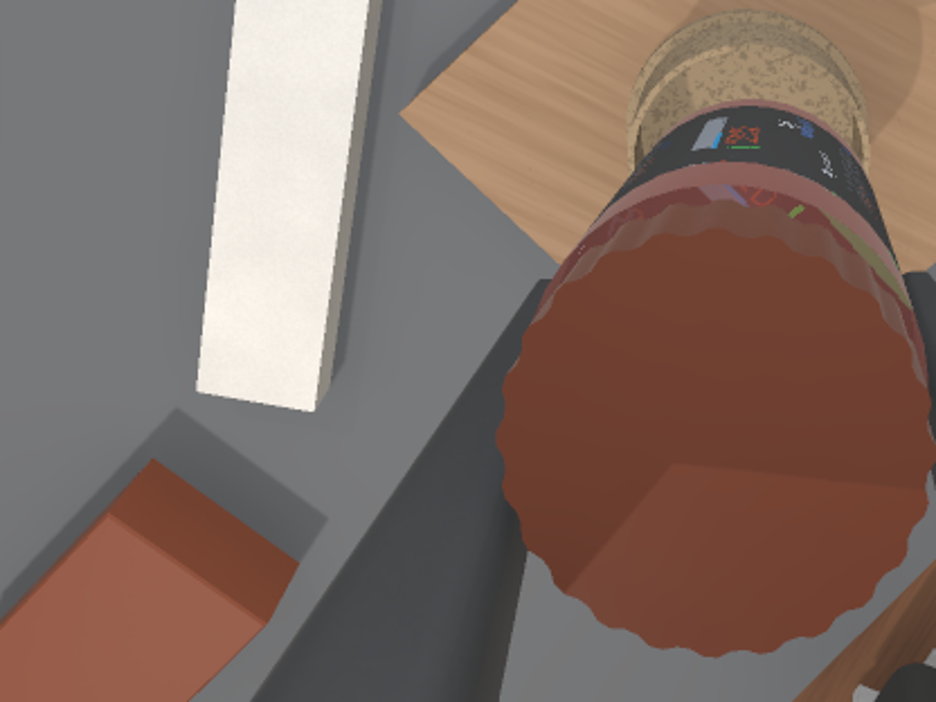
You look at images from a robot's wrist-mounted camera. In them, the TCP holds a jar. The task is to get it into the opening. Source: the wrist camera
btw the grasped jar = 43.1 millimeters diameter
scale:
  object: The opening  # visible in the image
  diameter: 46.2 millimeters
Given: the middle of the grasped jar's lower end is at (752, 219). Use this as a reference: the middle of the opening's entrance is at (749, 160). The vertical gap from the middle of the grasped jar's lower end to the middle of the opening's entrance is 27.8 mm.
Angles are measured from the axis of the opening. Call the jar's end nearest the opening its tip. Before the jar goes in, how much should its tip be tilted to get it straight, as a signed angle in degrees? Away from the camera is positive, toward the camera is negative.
-11.0°

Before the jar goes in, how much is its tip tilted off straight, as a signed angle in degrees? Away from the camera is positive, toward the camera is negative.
+11.0°

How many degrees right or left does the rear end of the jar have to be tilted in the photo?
3.2° right.
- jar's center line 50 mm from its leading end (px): (736, 315)
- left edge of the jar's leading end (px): (642, 224)
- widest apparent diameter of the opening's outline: 229 px
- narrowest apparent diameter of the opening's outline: 214 px
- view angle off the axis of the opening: 21.6°
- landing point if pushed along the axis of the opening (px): (749, 160)
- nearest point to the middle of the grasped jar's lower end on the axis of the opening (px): (752, 219)
